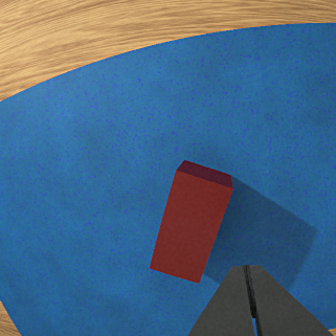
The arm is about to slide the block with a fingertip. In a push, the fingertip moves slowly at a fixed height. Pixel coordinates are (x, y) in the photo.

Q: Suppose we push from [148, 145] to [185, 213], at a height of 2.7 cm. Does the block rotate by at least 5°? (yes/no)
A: yes
